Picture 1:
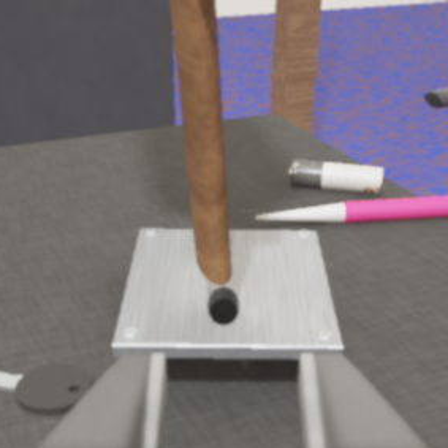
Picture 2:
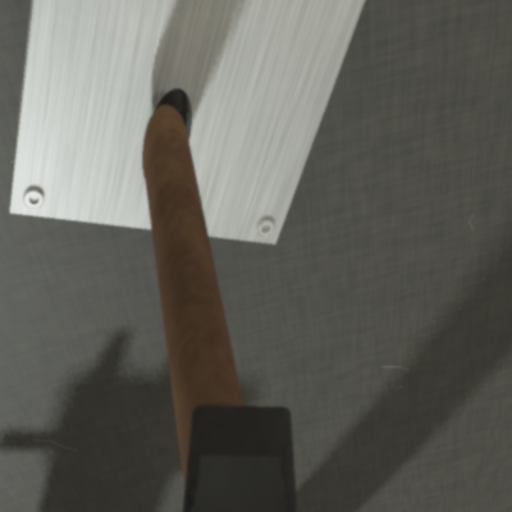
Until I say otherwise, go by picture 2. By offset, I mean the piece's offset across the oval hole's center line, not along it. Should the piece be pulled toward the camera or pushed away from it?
pushed
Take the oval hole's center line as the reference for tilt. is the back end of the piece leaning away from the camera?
yes
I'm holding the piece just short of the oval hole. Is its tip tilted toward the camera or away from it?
Toward the camera.
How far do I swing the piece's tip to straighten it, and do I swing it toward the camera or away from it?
4°, away from the camera
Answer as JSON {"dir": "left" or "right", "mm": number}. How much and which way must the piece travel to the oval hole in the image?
{"dir": "right", "mm": 1.6}
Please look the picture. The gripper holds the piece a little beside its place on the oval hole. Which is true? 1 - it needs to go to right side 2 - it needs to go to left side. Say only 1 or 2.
1
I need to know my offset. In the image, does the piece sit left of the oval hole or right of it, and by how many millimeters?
Left of it, 1.6 mm
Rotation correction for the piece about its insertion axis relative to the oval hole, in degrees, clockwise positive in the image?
+15
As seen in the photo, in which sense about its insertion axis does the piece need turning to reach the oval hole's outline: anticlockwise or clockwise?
clockwise
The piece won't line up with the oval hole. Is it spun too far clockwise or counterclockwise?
It's spun 15° too far counterclockwise.
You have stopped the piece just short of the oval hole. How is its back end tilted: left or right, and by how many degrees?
Left, 7°
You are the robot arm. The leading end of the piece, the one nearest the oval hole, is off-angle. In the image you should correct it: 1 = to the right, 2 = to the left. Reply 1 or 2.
2
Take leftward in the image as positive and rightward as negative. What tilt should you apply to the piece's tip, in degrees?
7°
